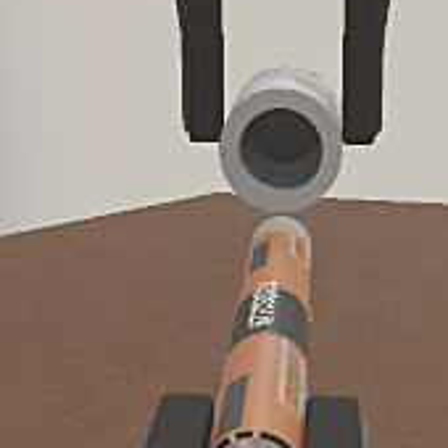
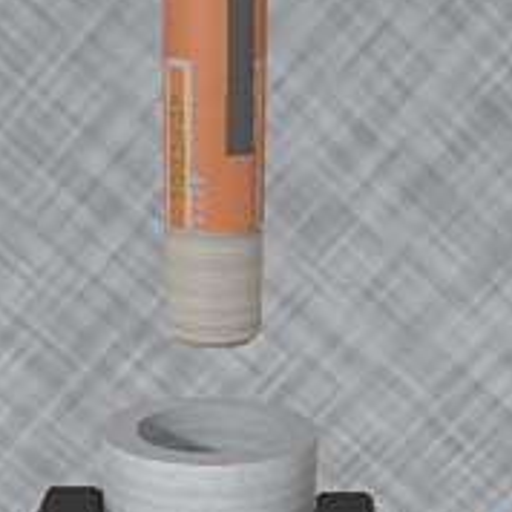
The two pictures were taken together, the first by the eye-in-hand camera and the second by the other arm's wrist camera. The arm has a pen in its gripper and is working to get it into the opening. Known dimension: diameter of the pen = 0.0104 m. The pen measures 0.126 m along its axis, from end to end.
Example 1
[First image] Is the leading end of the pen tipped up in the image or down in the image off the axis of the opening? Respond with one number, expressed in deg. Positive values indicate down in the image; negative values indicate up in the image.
-0.1
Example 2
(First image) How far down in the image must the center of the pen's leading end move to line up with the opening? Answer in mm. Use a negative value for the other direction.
-15
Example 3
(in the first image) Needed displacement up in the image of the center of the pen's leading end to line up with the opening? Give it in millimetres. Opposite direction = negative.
15
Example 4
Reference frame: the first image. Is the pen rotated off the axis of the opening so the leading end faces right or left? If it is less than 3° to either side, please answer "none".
none
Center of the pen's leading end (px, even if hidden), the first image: [281, 244]
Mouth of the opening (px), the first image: [280, 151]
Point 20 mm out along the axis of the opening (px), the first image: [277, 169]
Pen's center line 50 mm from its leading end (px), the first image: [272, 318]
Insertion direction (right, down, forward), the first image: [0.01, -0.34, 0.94]
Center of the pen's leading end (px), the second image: [213, 338]
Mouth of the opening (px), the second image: [210, 428]
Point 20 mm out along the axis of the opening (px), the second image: [211, 227]
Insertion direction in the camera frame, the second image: [-0.02, 0.91, 0.42]
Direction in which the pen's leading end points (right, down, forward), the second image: [-0.02, 0.91, 0.42]
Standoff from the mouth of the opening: 5 mm
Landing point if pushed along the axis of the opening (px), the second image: [213, 383]
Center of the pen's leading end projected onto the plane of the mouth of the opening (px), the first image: [281, 238]
